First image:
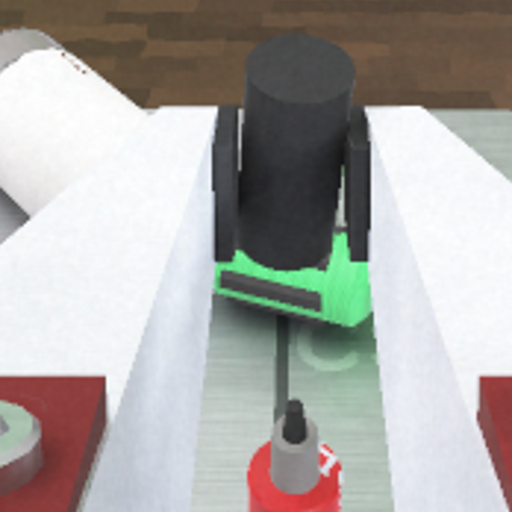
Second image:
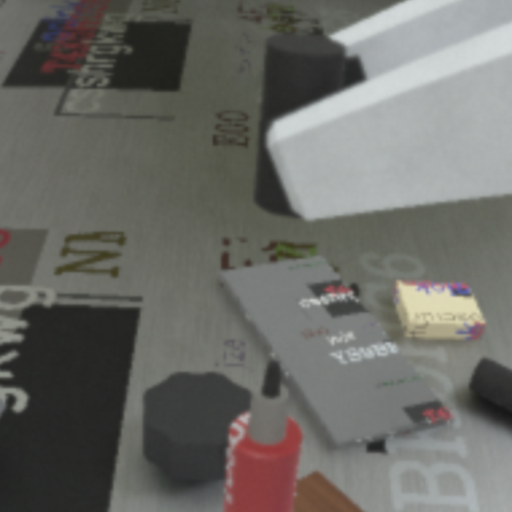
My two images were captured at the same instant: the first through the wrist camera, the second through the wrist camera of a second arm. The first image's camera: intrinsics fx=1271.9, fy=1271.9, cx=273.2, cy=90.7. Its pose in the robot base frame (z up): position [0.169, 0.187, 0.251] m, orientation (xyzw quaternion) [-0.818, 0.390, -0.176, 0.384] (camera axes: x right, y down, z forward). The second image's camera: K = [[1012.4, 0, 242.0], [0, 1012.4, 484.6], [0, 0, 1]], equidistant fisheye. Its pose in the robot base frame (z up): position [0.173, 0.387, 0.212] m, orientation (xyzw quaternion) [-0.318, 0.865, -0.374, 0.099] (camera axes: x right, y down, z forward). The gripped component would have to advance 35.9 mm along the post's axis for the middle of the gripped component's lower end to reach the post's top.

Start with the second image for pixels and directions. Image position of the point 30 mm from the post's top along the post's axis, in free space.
(288, 228)
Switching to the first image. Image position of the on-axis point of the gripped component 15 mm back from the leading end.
(292, 151)
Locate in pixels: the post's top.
(294, 405)
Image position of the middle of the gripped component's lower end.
(284, 236)
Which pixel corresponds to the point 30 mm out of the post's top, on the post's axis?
(294, 268)
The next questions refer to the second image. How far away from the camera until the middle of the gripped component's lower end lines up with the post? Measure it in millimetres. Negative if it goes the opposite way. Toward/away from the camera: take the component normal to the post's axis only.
1
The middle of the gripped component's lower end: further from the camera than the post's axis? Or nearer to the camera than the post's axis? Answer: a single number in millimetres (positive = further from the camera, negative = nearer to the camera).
-1
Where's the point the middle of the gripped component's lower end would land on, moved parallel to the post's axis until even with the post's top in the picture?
(272, 368)
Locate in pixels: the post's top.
(273, 364)
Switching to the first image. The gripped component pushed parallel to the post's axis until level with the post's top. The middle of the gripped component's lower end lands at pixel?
(286, 404)
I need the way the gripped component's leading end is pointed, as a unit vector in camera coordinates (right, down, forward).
[-0.06, 0.76, 0.64]
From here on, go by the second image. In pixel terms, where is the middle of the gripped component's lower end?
(290, 202)
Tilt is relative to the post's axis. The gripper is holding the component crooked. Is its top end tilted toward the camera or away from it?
away
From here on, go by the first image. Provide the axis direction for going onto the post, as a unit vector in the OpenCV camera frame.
[0.01, 0.77, 0.64]
